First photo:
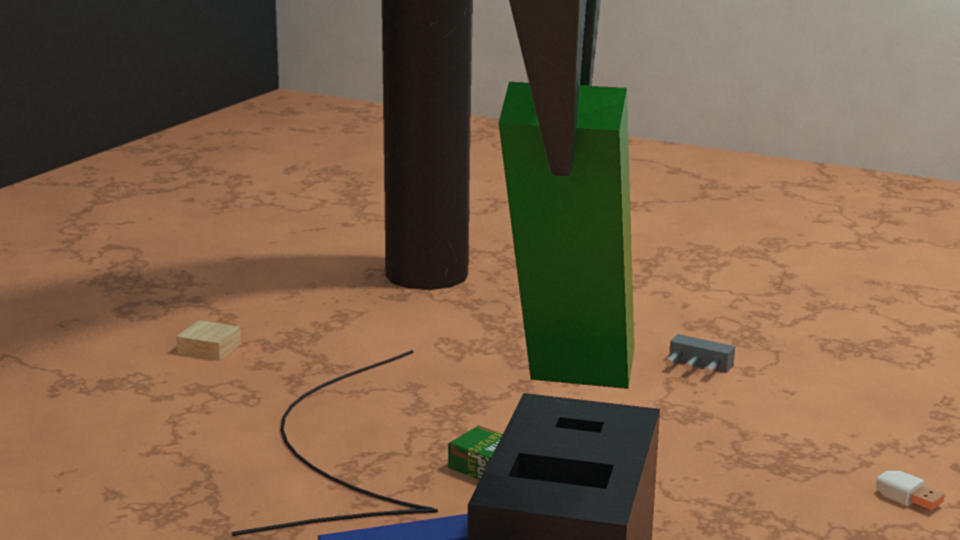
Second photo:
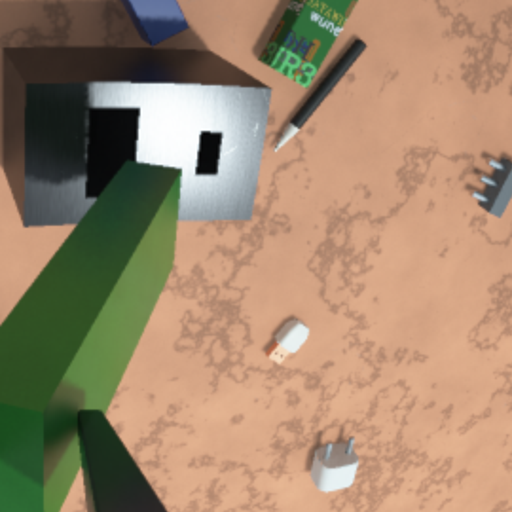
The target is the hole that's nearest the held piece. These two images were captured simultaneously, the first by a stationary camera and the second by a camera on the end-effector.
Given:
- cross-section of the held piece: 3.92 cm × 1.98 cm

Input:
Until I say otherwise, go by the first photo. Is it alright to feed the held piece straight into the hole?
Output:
Not yet. Swing the held piece's tail end 4 degrees right and 30 degrees away from the camera, pivoting on its tip. Shift the held piece 7 mm left and 2 mm towards the camera. Then push it straight in.
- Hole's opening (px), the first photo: (561, 470)
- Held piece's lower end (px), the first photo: (582, 364)
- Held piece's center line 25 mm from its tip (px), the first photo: (579, 326)
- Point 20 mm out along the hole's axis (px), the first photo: (563, 426)
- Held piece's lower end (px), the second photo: (151, 214)
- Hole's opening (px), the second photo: (112, 153)
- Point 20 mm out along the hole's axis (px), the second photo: (125, 170)
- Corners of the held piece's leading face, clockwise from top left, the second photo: (127, 160), (182, 168), (173, 266), (122, 256)
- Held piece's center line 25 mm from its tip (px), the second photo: (134, 242)
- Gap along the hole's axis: 47 mm
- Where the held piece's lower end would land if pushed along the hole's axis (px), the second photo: (117, 167)
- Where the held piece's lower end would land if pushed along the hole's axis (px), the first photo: (578, 469)
